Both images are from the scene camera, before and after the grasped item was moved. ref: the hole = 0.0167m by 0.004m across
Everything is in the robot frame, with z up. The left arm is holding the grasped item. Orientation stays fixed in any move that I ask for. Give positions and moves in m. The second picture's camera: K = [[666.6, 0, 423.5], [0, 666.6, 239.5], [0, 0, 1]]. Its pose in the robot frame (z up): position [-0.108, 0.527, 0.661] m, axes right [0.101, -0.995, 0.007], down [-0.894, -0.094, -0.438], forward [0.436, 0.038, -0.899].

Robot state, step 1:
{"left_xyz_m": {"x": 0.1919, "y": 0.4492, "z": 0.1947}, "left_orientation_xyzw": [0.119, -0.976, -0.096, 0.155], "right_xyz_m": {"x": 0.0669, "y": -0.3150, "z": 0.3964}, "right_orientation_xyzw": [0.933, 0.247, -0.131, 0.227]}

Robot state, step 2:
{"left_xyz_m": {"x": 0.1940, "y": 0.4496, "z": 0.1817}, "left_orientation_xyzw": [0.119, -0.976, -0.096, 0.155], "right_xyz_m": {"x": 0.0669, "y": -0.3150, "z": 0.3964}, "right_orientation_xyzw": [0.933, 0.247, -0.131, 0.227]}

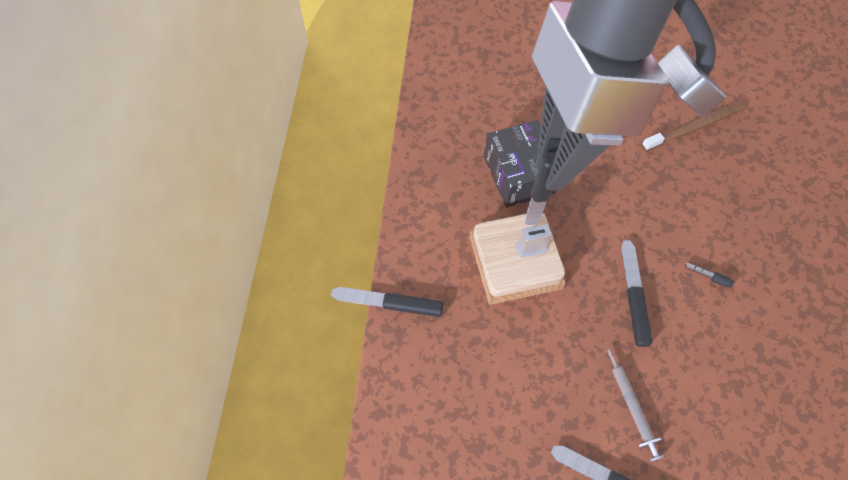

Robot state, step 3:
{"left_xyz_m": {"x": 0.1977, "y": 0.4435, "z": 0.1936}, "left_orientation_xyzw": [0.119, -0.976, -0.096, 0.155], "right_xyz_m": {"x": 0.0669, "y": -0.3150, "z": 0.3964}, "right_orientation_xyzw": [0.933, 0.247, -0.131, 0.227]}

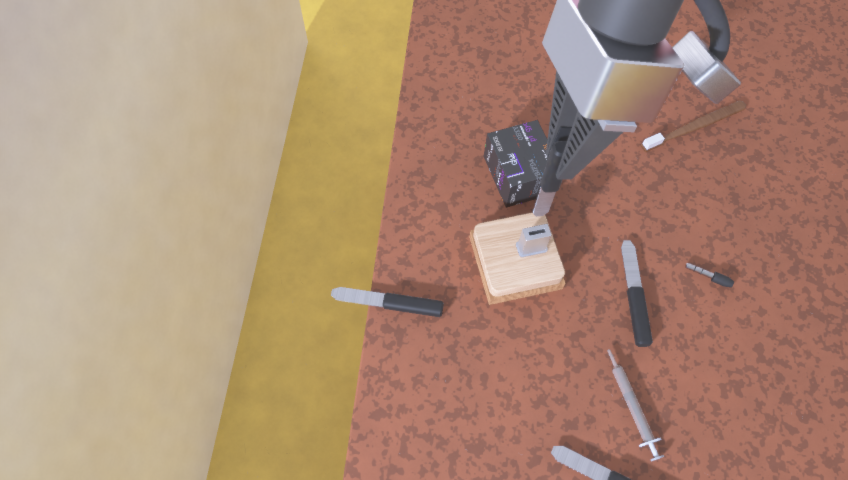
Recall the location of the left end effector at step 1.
{"x": 0.1919, "y": 0.4492, "z": 0.1947}

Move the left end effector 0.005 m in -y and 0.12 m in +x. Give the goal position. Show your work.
Now at {"x": 0.1977, "y": 0.4435, "z": 0.1936}
Move by {"x": 0.1200, "y": -0.0050, "z": 0.0000}
x: 0.1977 + 0.1200 = 0.3177
y: 0.4435 - 0.0050 = 0.4385
z: 0.1936 + 0.0000 = 0.1936
=> {"x": 0.3177, "y": 0.4385, "z": 0.1936}

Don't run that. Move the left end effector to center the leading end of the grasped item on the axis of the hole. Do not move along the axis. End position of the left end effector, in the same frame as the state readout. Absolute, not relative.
{"x": 0.1927, "y": 0.4418, "z": 0.1936}
